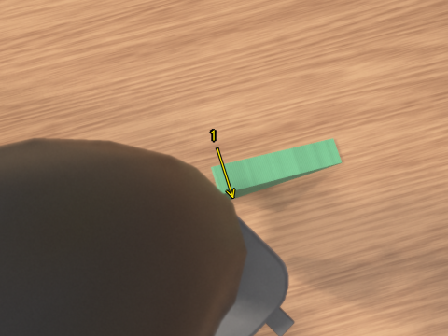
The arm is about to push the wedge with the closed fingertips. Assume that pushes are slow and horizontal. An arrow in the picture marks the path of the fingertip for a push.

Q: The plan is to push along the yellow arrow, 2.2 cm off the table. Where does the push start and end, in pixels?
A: From (217, 148) to (232, 197)

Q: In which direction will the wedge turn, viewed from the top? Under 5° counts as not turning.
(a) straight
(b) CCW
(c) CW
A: b
